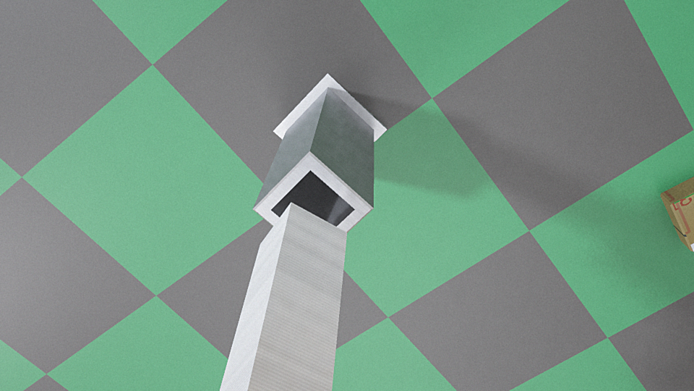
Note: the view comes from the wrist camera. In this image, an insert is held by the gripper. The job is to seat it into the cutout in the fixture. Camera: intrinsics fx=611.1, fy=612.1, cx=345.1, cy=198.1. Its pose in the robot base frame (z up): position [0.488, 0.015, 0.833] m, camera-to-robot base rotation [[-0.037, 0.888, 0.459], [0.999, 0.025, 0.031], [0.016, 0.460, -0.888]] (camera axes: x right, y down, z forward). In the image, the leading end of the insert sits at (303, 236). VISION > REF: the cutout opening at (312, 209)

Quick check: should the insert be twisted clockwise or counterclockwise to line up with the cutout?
clockwise
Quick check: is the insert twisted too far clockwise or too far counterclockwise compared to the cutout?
counterclockwise
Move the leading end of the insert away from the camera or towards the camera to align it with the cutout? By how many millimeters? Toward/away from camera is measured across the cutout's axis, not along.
0.3 mm away
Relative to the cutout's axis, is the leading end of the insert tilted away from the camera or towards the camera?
towards
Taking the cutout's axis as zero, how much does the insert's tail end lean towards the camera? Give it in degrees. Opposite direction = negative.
-11
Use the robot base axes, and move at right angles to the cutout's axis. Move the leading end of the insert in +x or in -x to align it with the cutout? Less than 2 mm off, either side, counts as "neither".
neither
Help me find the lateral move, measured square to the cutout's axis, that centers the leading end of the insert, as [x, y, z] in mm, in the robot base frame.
[0.4, 0.5, 0.1]
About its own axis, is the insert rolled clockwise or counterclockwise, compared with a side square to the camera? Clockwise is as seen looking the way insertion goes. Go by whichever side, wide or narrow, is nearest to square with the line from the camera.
clockwise
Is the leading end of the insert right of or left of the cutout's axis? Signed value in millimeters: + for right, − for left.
-0.6
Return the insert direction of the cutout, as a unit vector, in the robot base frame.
[0.05, 0.06, -1.00]
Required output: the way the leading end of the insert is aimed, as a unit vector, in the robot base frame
[-0.14, 0.07, -0.99]
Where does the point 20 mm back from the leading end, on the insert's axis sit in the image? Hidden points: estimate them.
(288, 318)
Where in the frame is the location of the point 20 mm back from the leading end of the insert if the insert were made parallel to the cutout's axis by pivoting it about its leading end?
(289, 298)
